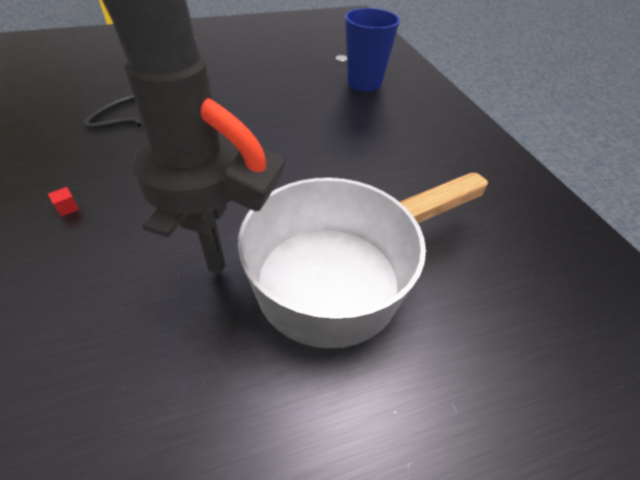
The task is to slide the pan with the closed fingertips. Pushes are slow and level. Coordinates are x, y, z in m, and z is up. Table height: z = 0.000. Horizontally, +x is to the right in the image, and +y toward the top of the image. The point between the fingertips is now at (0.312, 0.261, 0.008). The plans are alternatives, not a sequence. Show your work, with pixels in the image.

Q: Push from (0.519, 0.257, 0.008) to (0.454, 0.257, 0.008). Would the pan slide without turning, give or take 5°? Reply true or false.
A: Center of mass: (334, 264)
Path: (424, 276) to (359, 275)
Looking along the push, its line passes 0.001 m right of the center of mass.
That leaves almost no lever to turn it.
Answer: true

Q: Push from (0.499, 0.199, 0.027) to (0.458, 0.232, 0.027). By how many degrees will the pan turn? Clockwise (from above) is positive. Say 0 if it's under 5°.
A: Center of mass: (334, 264)
Path: (419, 316) to (368, 283)
Looking along the push, its line passes 0.002 m right of the center of mass.
That leaves almost no lever to turn it.
Answer: 0

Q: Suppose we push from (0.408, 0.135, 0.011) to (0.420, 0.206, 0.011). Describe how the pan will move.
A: Center of mass: (334, 264)
Path: (312, 395) to (326, 316)
Looking along the push, its line passes 0.001 m right of the center of mass.
That leaves almost no lever to turn it.
Answer: It slides along with almost no turn.
